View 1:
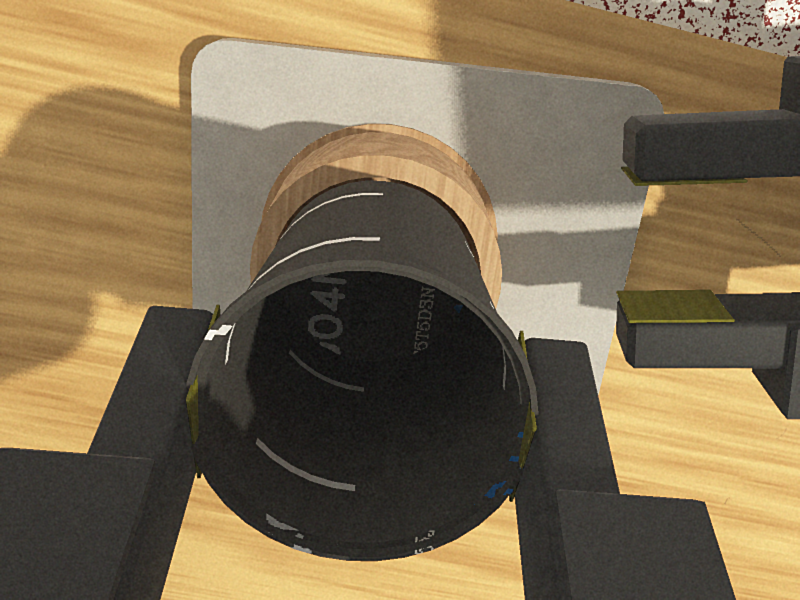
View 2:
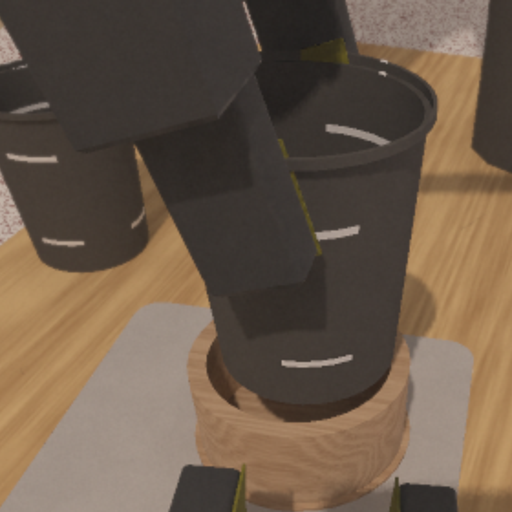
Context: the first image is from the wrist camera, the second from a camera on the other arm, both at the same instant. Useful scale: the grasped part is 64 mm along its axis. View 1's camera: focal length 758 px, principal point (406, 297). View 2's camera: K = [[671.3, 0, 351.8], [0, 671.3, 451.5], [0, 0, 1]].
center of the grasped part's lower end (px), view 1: (374, 276)
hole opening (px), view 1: (376, 279)
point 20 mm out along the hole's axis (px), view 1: (373, 314)
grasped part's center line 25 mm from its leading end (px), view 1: (370, 321)
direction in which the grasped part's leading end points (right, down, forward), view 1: [-0.01, -0.40, 0.92]
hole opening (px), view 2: (299, 356)
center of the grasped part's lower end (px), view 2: (308, 345)
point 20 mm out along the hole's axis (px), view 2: (296, 296)
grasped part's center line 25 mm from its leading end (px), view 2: (305, 265)
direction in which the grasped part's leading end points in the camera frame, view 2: [-0.01, 0.67, 0.74]
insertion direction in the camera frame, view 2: [-0.01, 0.67, 0.74]
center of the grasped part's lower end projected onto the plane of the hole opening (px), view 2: (309, 357)
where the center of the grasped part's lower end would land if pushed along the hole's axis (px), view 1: (375, 269)
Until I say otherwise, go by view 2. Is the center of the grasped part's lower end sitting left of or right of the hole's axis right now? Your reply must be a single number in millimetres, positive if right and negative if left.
2.6
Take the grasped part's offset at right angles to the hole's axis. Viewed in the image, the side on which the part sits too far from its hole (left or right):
Right
